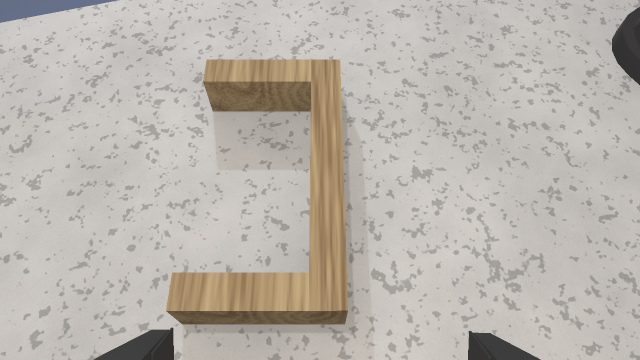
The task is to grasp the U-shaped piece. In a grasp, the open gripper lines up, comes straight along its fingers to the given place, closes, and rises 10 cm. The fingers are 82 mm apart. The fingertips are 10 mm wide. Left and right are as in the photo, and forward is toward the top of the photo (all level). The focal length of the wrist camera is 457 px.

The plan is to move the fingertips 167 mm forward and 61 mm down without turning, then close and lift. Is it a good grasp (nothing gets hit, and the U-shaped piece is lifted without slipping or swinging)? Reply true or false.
false
